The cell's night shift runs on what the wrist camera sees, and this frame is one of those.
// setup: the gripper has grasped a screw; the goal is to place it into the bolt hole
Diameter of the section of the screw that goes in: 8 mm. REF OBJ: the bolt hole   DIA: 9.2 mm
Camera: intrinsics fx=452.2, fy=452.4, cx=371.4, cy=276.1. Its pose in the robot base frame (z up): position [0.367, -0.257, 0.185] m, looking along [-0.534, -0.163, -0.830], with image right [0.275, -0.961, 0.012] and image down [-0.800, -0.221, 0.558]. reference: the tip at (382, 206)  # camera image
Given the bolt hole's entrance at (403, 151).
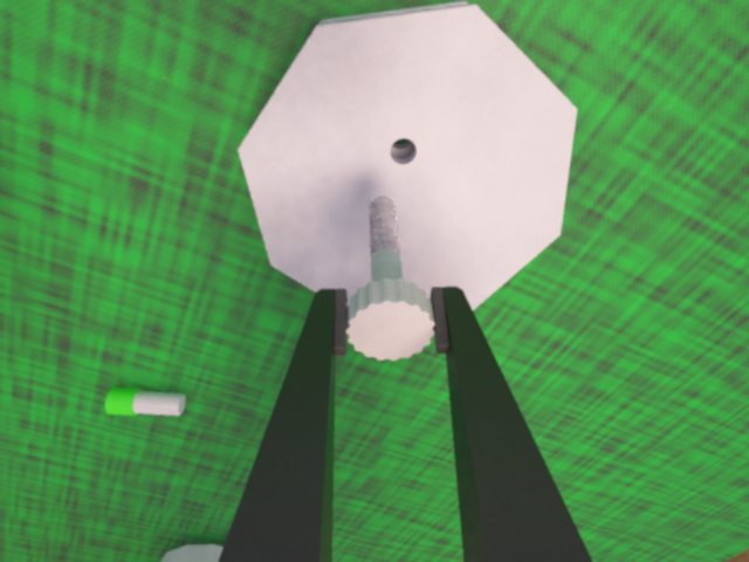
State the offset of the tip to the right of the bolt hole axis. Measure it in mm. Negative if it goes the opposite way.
-9
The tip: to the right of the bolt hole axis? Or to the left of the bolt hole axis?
left
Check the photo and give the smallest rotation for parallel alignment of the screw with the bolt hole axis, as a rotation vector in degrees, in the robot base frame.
[-2, 7, 0]
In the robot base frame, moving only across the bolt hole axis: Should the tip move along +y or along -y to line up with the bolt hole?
-y
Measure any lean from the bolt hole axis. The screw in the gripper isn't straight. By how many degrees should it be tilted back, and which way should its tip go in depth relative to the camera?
7°, tip away from the camera
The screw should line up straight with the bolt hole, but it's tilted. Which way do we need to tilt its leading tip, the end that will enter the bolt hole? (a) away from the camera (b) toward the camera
a
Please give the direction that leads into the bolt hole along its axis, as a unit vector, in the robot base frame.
[0.00, 0.00, -1.00]
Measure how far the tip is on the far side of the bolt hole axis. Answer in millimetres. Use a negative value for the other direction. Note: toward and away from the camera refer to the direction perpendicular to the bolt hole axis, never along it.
5
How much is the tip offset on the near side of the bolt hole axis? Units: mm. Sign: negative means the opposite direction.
-5
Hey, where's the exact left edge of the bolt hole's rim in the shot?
(390, 153)
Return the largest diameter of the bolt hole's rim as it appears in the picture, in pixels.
27 px
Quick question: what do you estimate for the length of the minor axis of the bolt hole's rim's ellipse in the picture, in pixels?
26 px
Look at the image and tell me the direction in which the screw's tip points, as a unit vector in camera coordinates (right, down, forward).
[-0.02, -0.66, 0.75]
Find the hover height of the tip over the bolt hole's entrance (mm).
30 mm
